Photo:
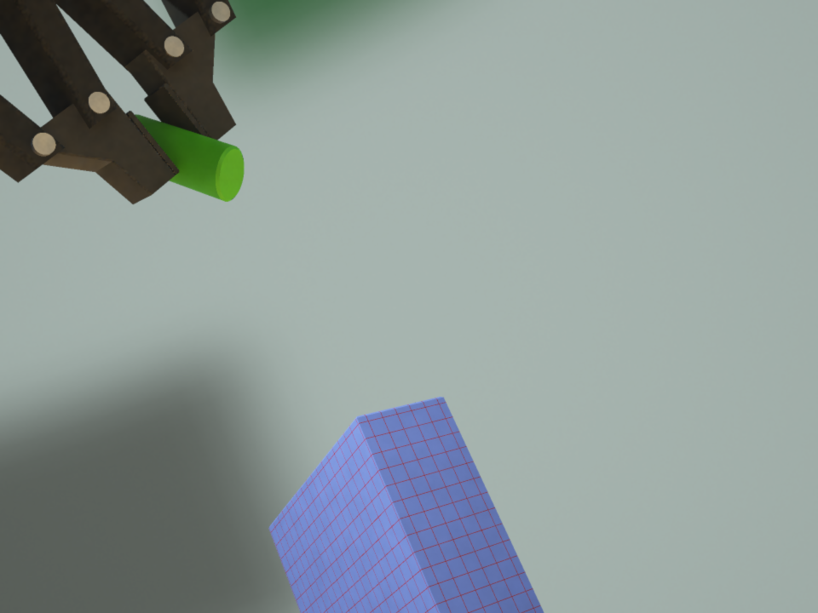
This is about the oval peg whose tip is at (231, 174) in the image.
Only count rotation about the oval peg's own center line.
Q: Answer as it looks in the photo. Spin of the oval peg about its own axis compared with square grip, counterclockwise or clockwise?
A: Clockwise
